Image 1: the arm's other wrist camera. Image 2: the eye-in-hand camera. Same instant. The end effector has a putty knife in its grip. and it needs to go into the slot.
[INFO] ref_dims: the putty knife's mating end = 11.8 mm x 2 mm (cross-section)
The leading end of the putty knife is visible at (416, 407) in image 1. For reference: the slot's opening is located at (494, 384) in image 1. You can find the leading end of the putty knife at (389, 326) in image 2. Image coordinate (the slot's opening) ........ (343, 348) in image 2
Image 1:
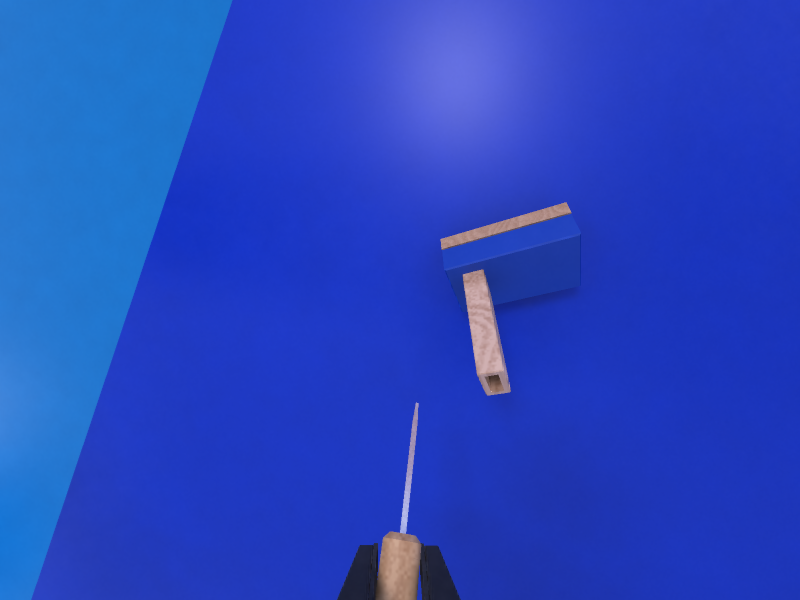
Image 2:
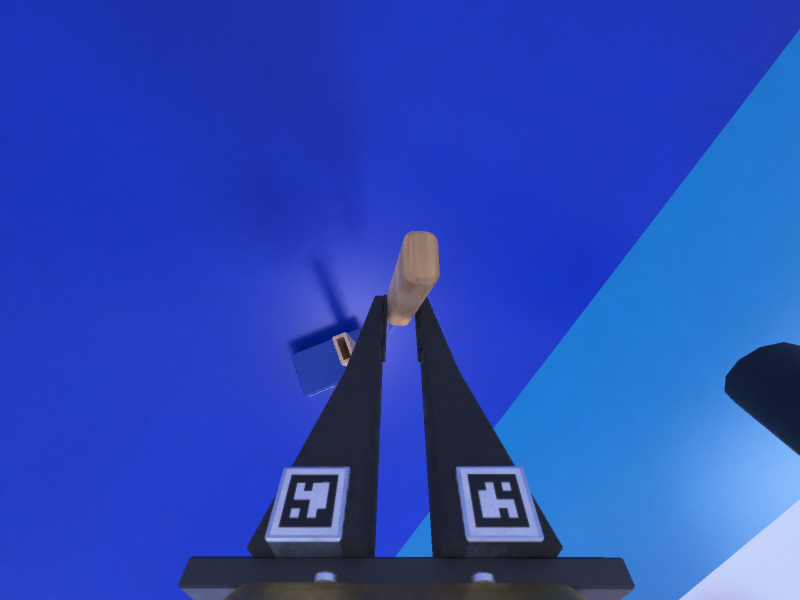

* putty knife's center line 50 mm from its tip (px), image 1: (401, 550)
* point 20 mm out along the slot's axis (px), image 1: (503, 434)
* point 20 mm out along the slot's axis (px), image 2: (338, 344)
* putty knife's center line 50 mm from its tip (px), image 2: (399, 305)
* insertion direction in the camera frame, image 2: [0.01, 0.23, 0.97]
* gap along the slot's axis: 4.5 mm
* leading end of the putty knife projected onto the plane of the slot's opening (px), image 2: (389, 327)
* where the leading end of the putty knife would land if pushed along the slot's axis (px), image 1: (416, 397)

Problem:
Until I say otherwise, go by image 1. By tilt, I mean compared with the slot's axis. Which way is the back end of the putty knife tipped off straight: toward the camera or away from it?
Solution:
The back end is tipped away from the camera.

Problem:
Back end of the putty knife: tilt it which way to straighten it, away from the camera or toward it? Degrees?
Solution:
Toward the camera, 2°

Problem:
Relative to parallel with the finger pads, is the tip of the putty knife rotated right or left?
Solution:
right

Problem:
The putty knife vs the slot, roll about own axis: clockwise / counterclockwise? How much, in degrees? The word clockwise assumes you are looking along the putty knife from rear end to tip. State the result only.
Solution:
clockwise, 22 deg

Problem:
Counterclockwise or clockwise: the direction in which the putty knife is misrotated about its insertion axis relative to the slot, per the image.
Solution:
clockwise

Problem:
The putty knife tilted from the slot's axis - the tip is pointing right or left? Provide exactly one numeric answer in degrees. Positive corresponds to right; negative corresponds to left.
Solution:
8

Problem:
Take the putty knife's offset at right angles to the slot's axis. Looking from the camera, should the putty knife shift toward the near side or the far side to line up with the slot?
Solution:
Near side

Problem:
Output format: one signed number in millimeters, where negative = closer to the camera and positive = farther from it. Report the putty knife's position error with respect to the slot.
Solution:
8.4

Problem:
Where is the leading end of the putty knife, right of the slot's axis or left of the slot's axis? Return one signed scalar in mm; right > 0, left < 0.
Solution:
-32.8

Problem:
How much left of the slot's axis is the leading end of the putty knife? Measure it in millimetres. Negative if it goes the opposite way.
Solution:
32.8

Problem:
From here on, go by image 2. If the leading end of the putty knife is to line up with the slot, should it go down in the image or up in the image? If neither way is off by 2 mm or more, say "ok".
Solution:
down

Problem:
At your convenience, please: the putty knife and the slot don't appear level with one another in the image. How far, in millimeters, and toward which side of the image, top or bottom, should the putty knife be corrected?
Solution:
Toward the bottom, 13.8 mm

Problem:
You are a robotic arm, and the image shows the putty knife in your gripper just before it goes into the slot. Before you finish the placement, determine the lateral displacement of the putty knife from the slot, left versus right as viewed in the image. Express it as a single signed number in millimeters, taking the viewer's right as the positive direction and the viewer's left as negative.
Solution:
+30.9 mm

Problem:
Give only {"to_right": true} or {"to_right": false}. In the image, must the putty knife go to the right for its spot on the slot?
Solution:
{"to_right": false}

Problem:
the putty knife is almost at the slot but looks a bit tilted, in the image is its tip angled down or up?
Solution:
its tip is angled down.

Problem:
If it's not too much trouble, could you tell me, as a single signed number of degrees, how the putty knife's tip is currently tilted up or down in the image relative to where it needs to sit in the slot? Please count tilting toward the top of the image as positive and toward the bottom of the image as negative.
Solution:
-4°
